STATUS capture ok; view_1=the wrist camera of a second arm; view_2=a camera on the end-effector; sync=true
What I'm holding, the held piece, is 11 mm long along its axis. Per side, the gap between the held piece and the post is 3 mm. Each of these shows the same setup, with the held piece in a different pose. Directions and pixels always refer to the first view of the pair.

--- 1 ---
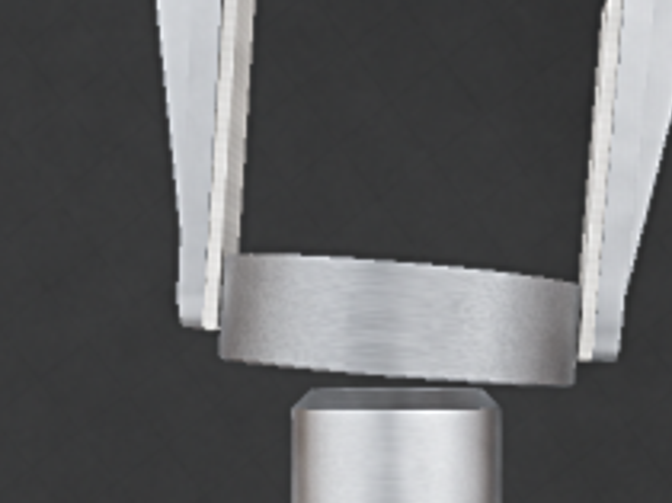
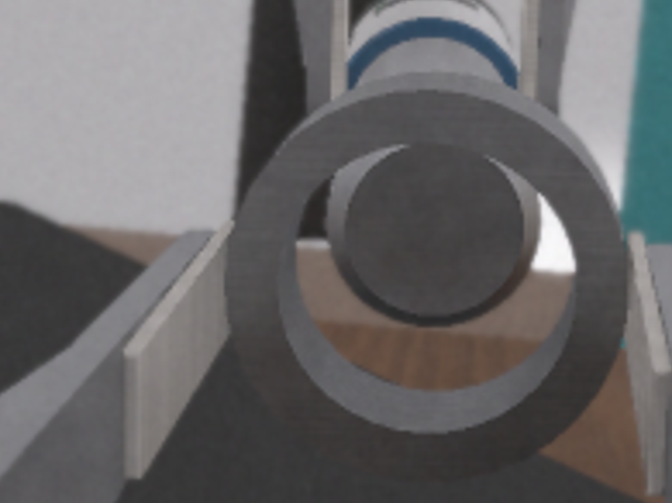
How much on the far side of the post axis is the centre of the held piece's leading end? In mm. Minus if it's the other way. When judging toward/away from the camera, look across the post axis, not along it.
2.5
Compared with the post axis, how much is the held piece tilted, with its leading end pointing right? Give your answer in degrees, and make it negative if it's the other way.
-5
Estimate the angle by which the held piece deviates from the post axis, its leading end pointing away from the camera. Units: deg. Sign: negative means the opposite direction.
1
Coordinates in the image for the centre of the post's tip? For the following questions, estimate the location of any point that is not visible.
(396, 388)
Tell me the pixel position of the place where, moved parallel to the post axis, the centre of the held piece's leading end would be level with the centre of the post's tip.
(397, 388)
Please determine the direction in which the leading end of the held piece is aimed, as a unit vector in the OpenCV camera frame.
[-0.08, 0.99, 0.09]
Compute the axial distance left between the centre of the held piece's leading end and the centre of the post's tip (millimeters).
1.7

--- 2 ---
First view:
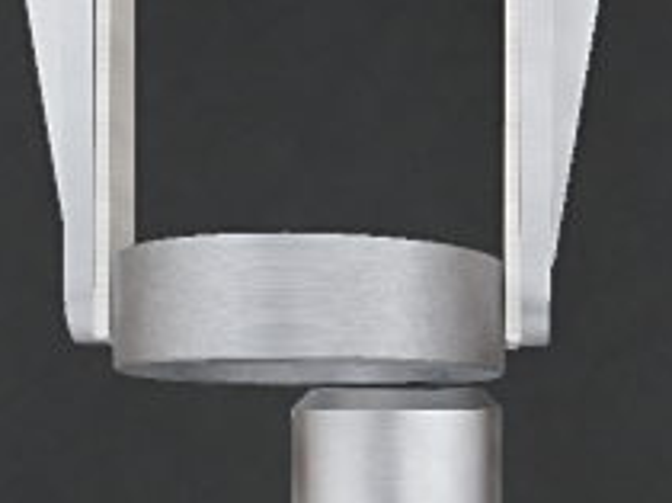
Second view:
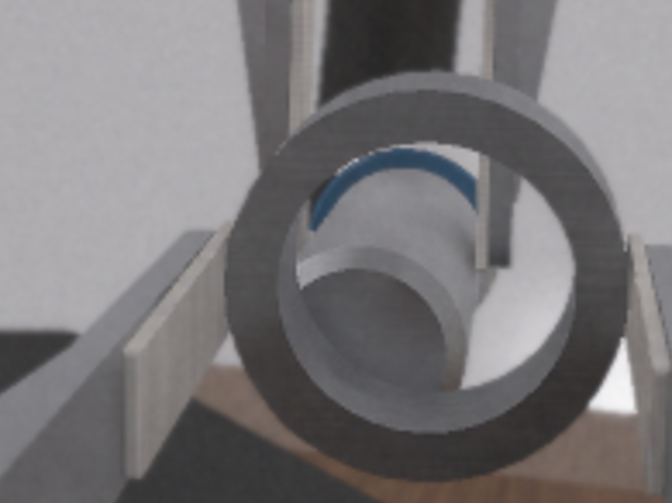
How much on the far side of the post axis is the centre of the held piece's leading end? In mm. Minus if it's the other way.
-10.2
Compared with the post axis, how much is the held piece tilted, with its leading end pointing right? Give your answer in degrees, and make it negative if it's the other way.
-1
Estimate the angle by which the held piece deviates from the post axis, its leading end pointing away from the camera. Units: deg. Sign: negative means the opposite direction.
-4
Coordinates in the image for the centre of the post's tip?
(396, 388)
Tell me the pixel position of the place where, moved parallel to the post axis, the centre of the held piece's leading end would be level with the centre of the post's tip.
(312, 390)
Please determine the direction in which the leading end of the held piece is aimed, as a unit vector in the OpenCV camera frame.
[0.00, 1.00, 0.01]
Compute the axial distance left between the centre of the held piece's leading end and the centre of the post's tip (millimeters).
1.6

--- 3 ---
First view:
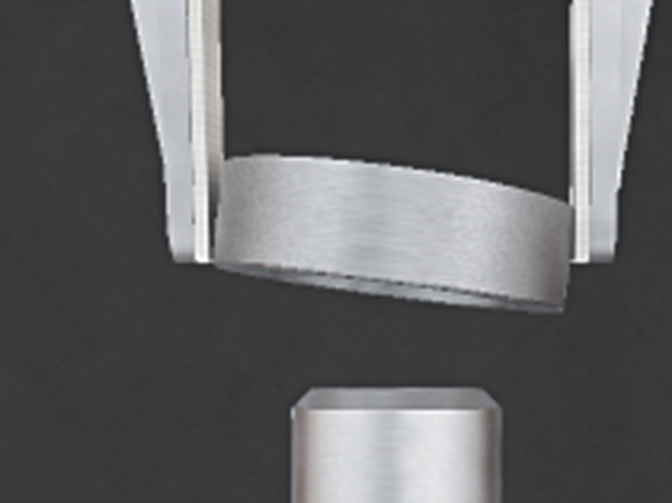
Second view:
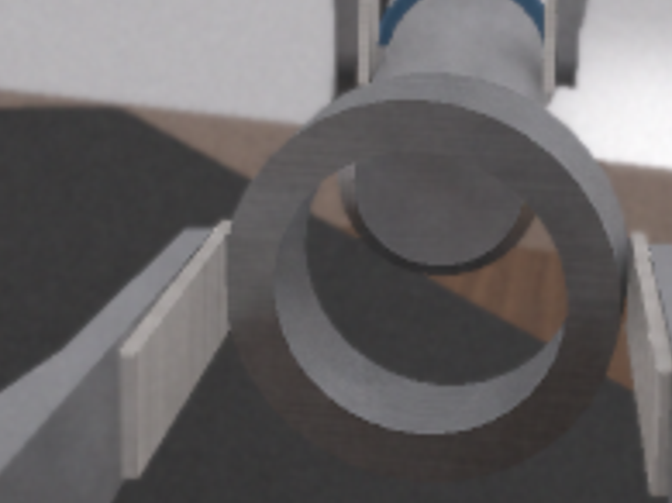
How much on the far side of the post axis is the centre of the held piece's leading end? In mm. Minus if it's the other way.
4.0
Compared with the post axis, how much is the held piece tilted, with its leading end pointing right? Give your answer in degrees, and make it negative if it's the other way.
-7
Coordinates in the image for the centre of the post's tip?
(396, 388)
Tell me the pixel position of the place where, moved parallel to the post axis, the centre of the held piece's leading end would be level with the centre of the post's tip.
(389, 388)
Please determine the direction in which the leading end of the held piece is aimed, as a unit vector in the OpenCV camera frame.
[-0.13, 0.99, 0.08]
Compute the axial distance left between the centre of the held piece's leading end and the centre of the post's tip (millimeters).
10.8
